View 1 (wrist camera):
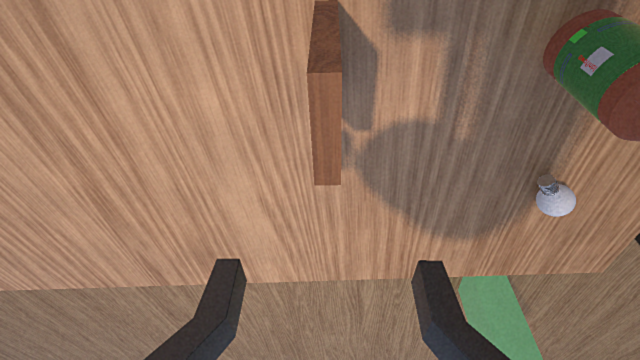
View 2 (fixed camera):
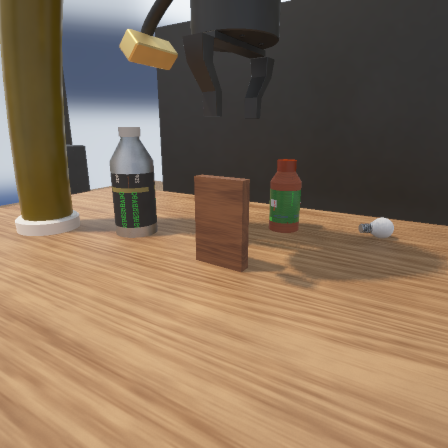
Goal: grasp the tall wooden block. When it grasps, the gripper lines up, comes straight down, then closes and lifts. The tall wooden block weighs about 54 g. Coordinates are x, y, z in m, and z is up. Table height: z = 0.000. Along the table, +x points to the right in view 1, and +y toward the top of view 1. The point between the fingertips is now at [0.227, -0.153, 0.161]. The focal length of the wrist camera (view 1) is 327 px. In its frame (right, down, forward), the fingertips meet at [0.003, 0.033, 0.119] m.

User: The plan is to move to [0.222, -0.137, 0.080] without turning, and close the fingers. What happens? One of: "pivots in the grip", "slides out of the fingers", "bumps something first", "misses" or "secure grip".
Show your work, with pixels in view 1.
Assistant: Open fingertips: [258, 113] and [380, 113]
Their height above the table: 0.080 m
Way in: clear.
The fingers overlap it by 0.020 m from their tips.
Width at the pads: 0.014 m
Once gripped, the pads press on it head-on.
Weight: about 54 g
Center of mass: [326, 85], 0.000 m horizontally from the middle of where it's gripped
The pads can hold that.
Answer: secure grip

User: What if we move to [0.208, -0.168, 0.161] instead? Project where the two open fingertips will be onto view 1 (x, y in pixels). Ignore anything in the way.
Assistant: [201, 289] and [357, 291]

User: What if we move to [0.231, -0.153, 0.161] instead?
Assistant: [254, 270] and [425, 272]

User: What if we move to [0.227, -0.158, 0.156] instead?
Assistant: [248, 265] and [408, 267]

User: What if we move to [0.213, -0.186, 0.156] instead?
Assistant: [226, 298] and [365, 300]
